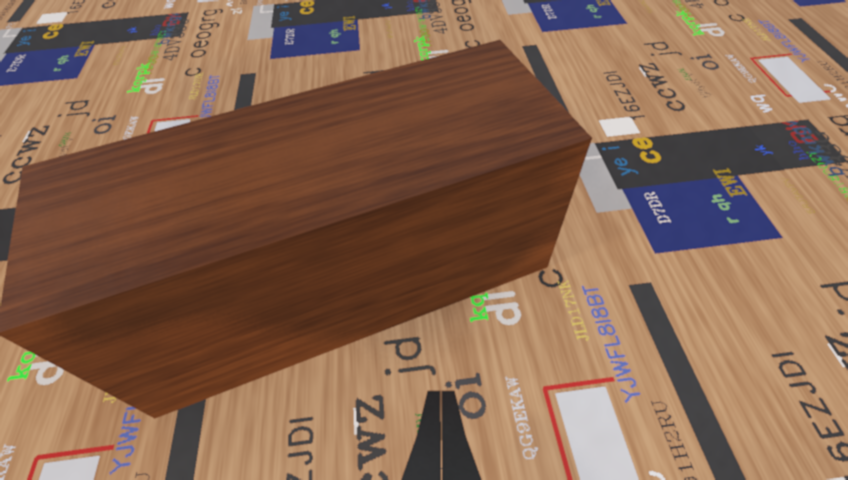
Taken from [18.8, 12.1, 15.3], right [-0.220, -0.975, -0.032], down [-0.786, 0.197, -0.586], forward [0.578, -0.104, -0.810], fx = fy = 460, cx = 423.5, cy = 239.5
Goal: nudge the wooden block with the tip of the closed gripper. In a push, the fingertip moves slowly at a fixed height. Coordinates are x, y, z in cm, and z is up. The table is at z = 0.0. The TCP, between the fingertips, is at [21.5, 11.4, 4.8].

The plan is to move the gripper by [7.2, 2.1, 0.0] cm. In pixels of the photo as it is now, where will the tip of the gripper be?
[316, 195]

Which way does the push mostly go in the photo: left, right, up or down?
up

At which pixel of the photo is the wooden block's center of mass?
[330, 225]

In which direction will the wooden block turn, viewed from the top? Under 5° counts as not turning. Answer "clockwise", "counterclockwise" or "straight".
straight

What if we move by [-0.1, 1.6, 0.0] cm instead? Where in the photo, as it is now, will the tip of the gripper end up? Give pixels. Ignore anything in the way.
[372, 437]

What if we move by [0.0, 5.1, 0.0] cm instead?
[205, 473]

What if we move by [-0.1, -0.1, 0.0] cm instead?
[449, 420]
